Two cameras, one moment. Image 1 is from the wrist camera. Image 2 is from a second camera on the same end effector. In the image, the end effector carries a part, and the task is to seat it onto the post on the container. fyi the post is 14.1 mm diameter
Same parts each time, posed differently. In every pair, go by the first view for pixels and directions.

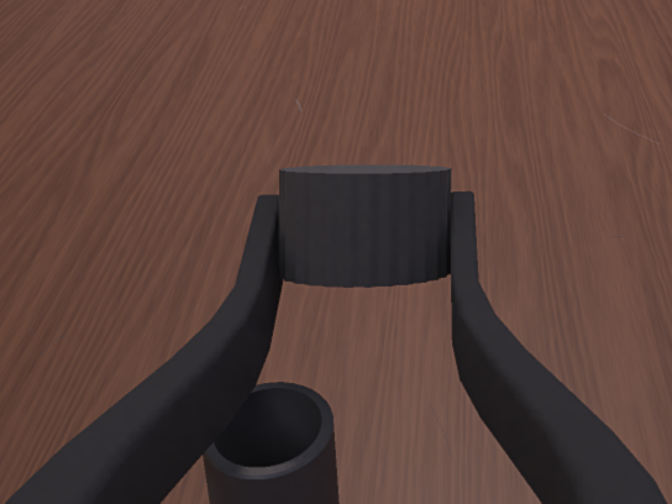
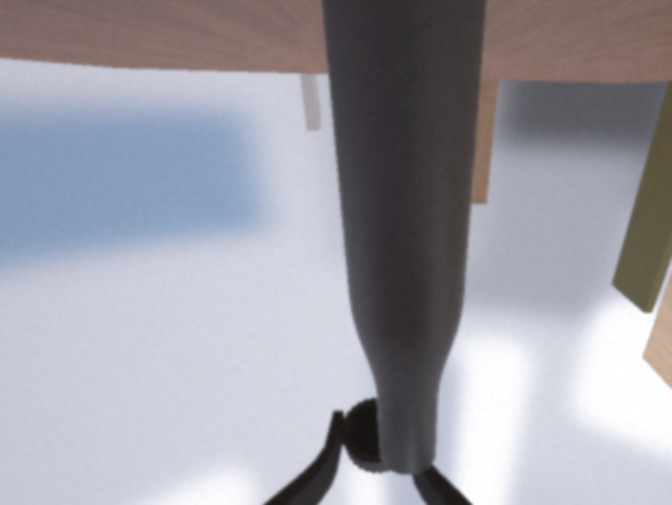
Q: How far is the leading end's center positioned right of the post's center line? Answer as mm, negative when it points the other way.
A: 12
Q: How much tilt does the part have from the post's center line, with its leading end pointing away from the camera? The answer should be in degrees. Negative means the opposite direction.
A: -28
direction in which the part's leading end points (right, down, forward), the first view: [0.00, 1.00, -0.06]

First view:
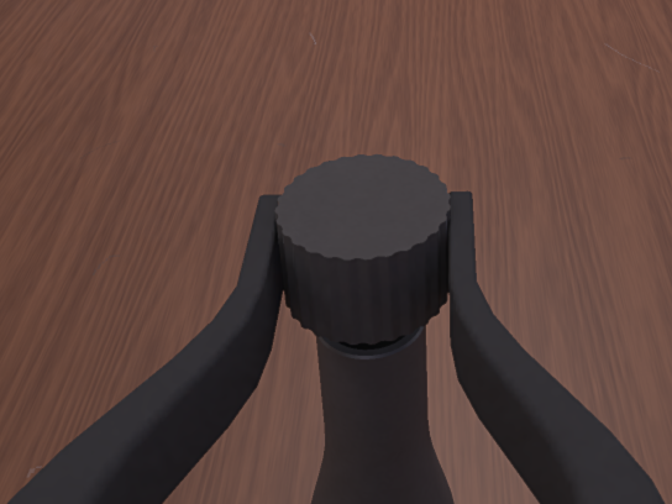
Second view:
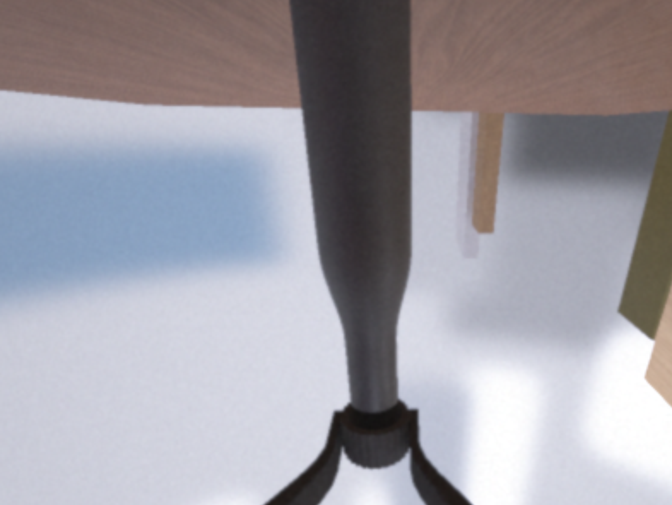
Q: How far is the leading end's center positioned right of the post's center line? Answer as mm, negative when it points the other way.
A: 0
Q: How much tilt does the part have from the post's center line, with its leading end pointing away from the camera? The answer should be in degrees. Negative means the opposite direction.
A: 0
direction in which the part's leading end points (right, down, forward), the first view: [-0.02, 0.88, 0.48]

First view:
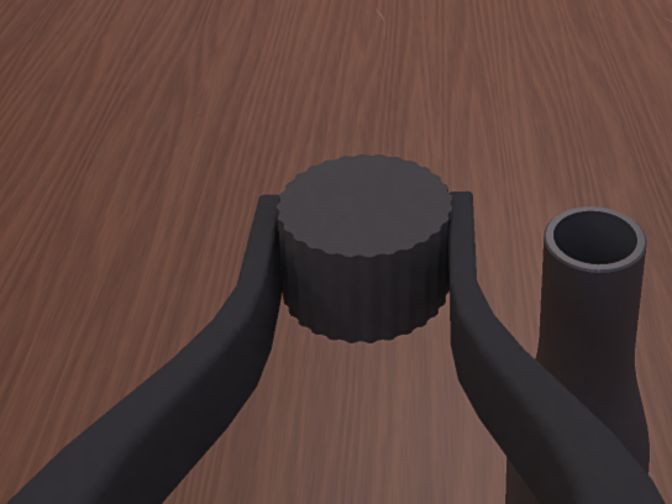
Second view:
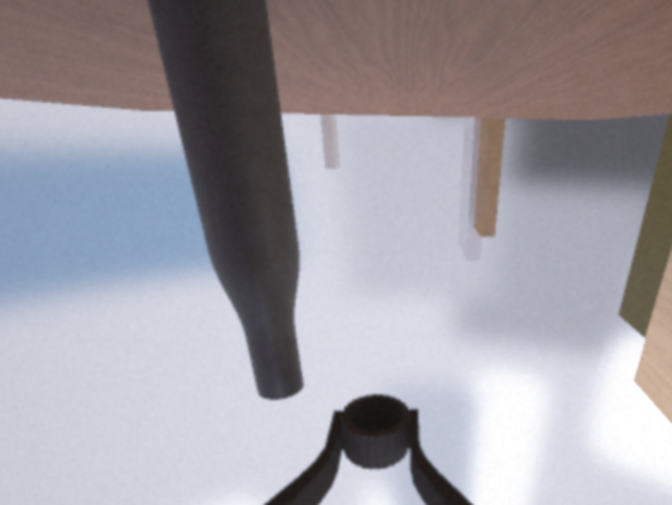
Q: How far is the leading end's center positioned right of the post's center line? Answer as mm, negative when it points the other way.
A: -30
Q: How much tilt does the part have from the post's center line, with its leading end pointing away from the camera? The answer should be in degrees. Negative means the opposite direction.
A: -2
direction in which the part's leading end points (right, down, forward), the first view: [-0.05, 0.89, 0.46]

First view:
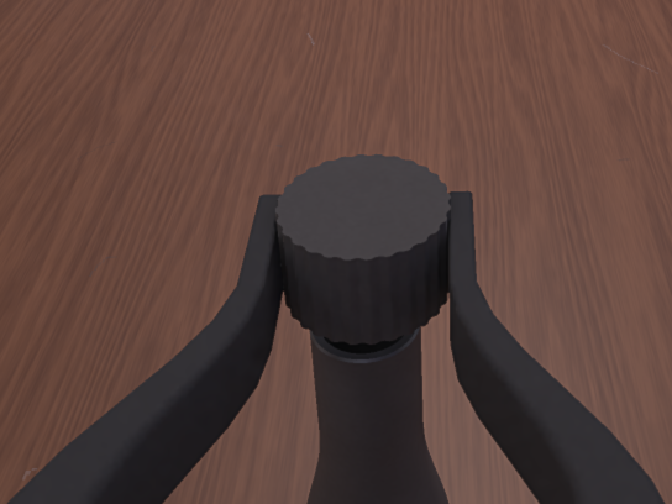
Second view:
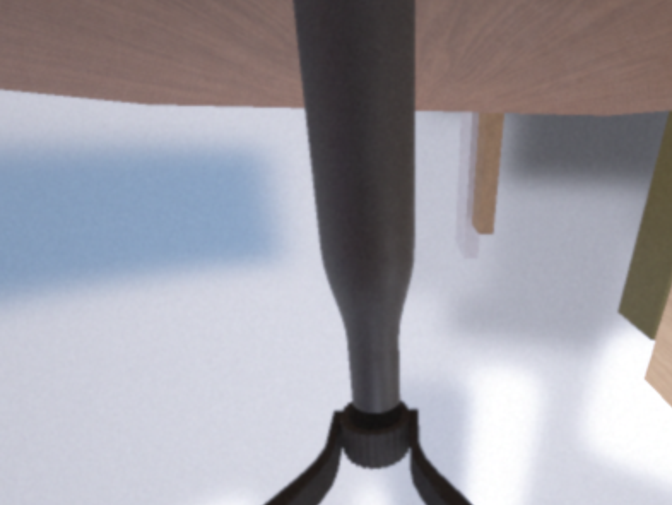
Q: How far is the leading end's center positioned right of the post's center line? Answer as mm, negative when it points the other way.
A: 1
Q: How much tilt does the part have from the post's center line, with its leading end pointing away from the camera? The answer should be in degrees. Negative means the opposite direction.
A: 0
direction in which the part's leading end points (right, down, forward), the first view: [-0.02, 0.88, 0.48]

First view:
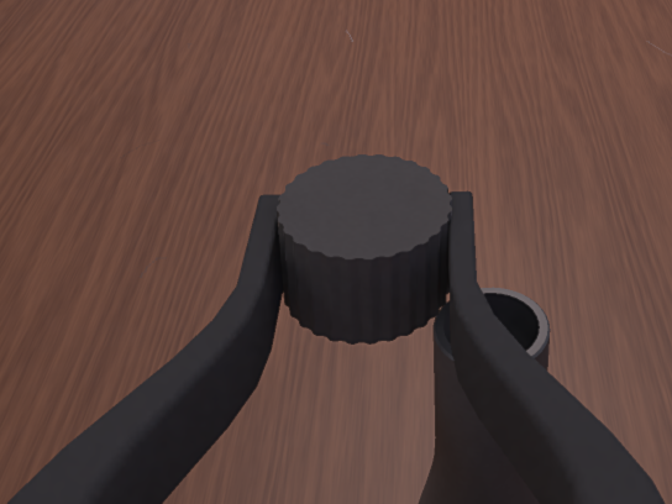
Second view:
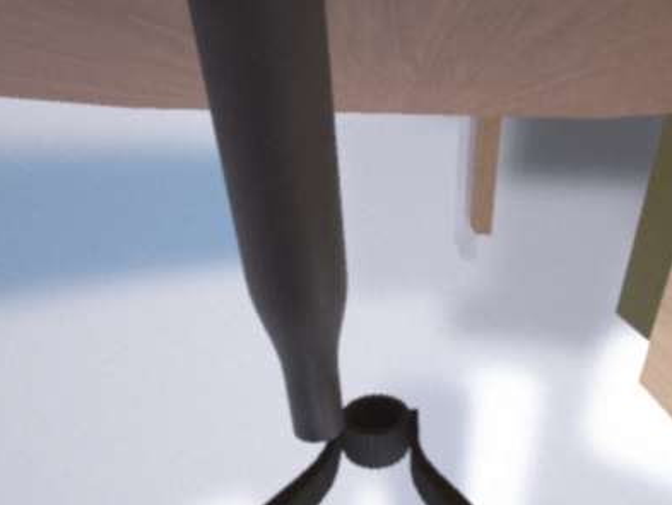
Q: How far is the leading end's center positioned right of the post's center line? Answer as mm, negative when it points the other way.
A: -15
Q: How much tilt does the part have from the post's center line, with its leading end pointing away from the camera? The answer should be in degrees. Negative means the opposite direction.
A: 0
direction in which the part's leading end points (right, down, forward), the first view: [-0.04, 0.88, 0.48]

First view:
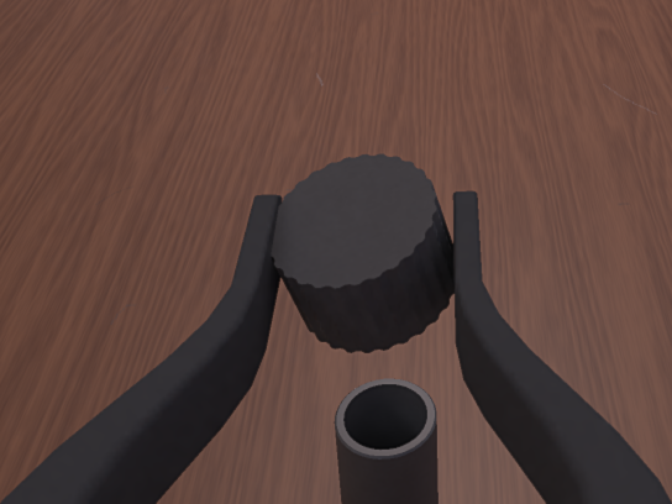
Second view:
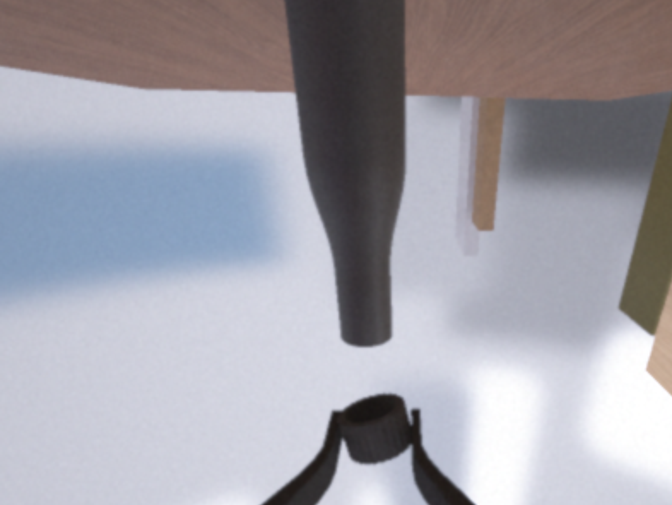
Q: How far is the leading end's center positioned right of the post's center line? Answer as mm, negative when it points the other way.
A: 0
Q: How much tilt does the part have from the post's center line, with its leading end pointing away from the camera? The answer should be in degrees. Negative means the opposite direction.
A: 9
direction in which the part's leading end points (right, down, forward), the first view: [0.19, 0.76, 0.62]
